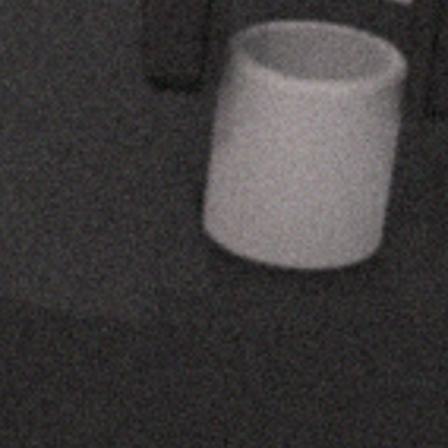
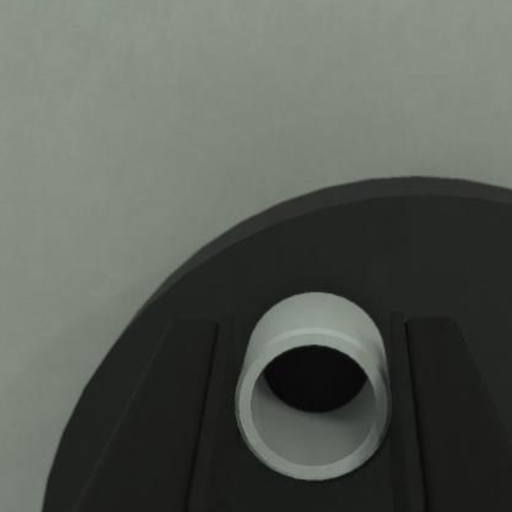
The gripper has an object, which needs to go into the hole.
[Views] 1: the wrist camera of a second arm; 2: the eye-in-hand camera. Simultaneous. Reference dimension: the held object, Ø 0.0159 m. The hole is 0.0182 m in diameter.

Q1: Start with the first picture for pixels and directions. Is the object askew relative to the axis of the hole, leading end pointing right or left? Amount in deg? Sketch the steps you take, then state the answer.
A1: Leading end at (291, 227)
10 mm back along its center line: (305, 126)
If it were straight, that would be at (305, 126)
The difference has a component of 0.0 px right
At about 11.44 px/mm, that's 0.0 / 11.44 = 0.0 mm
Its tail end leans asin(0.0 / 10) = 0° that way
Final answer: 0°
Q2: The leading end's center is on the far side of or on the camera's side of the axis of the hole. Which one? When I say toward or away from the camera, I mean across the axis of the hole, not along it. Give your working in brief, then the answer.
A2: The first picture: leading end at (291, 227), hole at (291, 213)
The second picture: leading end at (316, 360), hole at (317, 408)
Let g be the gap along the axis, d the offset away from the first picture's camera, and s the offset to the right in the first picture
s ≈ 0.2 mm
In the first picture it looks -1.3 mm out along the axis: 0.91 g + 0.42 d = -1.3
In the second picture it looks -5.4 mm out along the axis: 0.31 g + 0.95 d + 0.04 s = -5.4
Solving: g = 1.4 mm, d = -6.2 mm
Final answer: camera's side
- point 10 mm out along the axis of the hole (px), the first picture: (304, 114)
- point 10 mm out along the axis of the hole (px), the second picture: (316, 436)
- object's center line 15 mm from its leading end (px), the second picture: (313, 399)
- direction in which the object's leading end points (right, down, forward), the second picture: [0.00, -0.12, 0.99]
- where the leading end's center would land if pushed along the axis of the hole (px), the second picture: (316, 356)
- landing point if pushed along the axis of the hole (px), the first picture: (289, 242)
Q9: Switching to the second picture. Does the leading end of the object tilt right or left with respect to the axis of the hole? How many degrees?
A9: 0°
